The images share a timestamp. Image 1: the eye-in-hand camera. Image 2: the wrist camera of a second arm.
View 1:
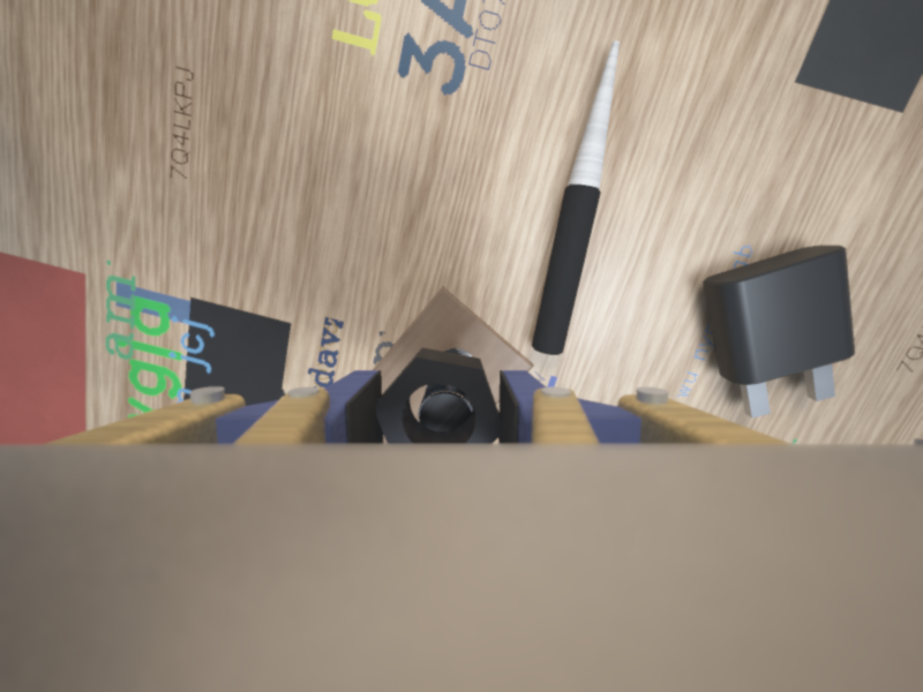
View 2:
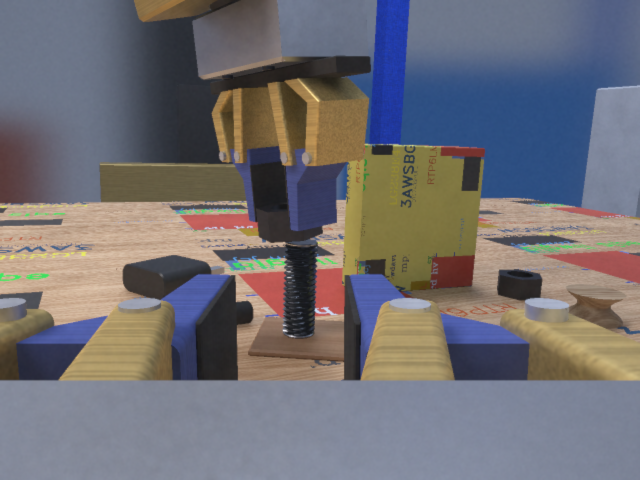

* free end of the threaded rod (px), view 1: x=445, y=419
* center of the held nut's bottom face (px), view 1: x=442, y=401
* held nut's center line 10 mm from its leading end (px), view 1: x=439, y=413
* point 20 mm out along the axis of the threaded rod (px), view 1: x=438, y=459
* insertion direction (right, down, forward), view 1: [0.04, -0.26, 0.97]
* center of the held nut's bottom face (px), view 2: x=290, y=235
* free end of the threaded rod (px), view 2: x=301, y=241
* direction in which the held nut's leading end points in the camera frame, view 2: [0.07, 0.97, 0.22]
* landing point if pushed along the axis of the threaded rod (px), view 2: x=290, y=242
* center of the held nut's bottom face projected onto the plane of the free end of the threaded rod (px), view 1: x=443, y=396
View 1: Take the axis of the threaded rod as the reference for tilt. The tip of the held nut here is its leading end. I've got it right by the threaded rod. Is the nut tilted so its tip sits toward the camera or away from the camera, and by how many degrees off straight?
Tip away from the camera, 7°
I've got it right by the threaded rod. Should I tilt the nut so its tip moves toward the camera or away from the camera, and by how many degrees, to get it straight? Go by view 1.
Tip toward the camera, 7°
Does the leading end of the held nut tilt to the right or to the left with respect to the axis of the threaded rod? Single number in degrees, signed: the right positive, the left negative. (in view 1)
-1
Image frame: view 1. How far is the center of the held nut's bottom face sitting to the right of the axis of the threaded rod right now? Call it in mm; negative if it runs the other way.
-1.9
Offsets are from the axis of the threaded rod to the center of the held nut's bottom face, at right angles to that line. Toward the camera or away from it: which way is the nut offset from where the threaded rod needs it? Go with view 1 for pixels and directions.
Toward
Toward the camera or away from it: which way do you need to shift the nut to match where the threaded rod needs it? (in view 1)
Away
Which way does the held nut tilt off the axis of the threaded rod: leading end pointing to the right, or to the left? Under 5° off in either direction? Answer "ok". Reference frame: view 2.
right
